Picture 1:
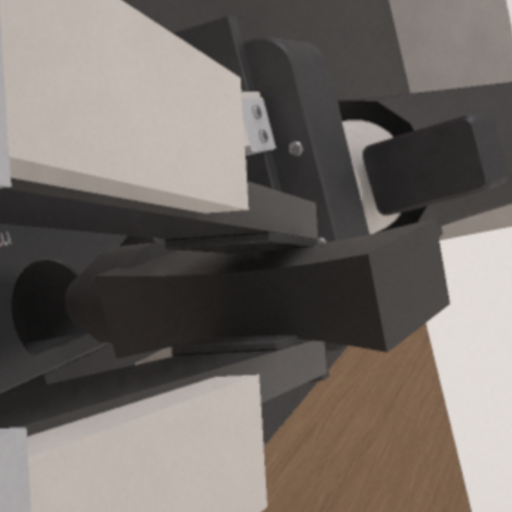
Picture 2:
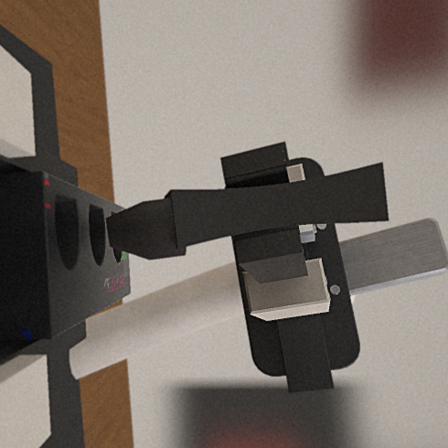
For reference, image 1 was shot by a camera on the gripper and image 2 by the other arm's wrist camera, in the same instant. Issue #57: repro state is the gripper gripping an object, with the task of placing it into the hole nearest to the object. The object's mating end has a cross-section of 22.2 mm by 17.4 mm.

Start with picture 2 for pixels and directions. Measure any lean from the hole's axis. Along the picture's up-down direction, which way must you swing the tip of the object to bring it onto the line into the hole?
Upward
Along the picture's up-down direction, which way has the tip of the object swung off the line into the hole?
Downward
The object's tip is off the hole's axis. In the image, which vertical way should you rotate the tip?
Up
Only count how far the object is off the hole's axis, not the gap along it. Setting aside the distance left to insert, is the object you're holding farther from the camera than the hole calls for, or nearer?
Nearer
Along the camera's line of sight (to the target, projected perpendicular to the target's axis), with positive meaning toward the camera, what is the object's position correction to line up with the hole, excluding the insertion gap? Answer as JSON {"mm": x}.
{"mm": -4.9}
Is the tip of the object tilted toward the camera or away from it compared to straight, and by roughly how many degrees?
Toward the camera, 9°
